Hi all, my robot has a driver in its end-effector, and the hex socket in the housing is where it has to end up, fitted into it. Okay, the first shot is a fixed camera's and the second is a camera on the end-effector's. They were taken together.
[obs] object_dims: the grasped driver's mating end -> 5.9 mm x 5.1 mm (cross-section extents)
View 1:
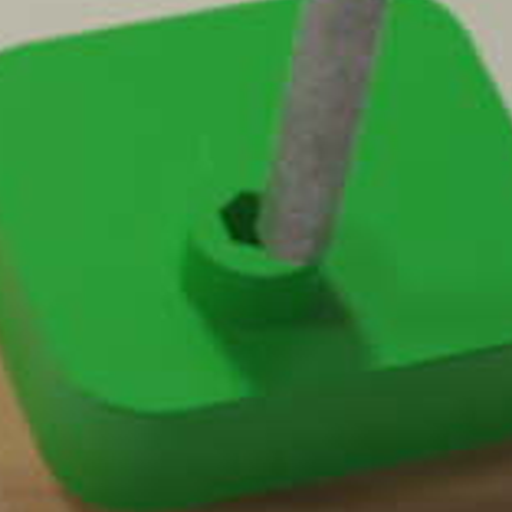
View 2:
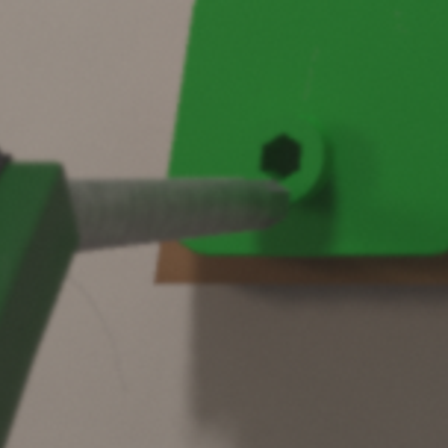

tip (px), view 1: (292, 241)
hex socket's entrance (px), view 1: (258, 219)
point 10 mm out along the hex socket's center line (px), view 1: (275, 134)
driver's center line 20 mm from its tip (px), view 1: (332, 61)
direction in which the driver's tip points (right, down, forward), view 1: [-0.04, 0.57, 0.82]
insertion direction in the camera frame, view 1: [-0.04, 0.57, 0.82]
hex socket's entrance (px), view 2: (280, 158)
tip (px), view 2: (270, 203)
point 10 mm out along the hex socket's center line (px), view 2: (259, 157)
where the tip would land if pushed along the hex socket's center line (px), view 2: (278, 203)
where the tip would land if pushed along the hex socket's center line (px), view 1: (286, 270)

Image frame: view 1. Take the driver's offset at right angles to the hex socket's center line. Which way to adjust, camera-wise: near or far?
Far.

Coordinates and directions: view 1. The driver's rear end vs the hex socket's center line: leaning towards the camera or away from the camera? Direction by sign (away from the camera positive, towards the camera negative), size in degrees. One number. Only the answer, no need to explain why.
0
